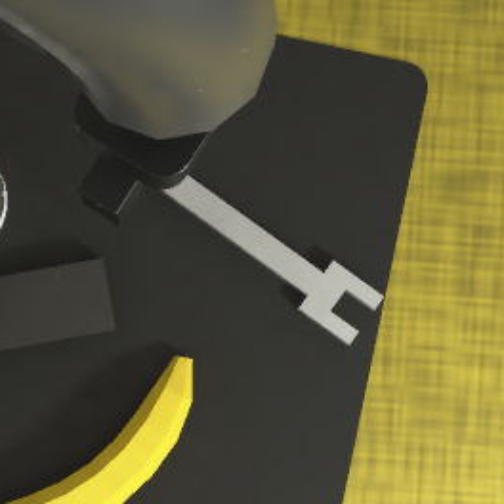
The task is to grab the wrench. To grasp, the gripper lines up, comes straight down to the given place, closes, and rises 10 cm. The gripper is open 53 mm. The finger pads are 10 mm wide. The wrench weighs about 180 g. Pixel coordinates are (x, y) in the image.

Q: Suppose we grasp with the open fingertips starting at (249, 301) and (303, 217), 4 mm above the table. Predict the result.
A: It's held firmly, and lifts cleanly.
